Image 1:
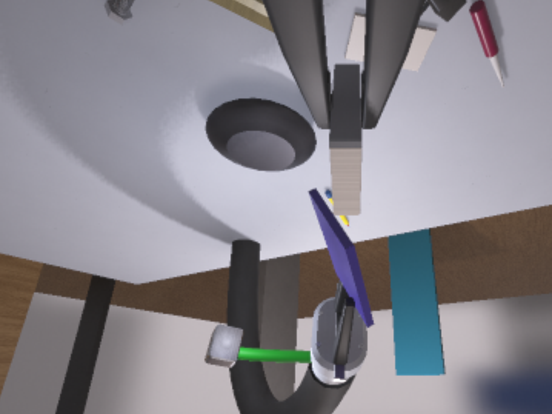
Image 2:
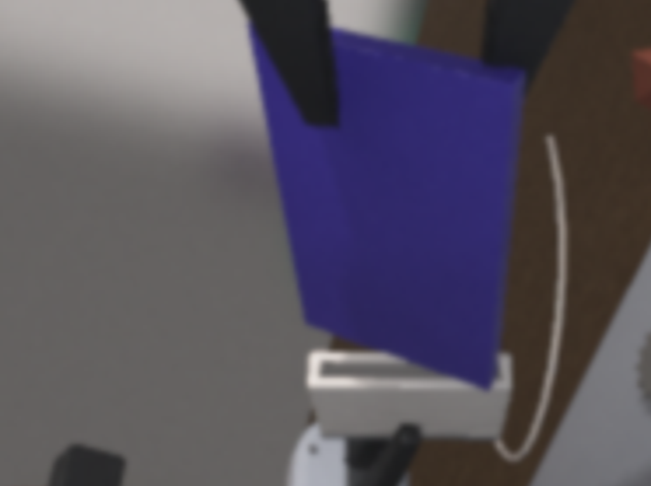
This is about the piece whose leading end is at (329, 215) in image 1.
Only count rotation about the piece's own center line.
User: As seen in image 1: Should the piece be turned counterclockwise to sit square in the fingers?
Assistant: No
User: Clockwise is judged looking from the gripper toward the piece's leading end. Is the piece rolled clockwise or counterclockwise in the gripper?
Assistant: Clockwise
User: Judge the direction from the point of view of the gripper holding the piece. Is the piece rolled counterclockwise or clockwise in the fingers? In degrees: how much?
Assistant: 26 degrees clockwise
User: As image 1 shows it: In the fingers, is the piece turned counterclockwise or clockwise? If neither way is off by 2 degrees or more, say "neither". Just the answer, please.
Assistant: Counterclockwise
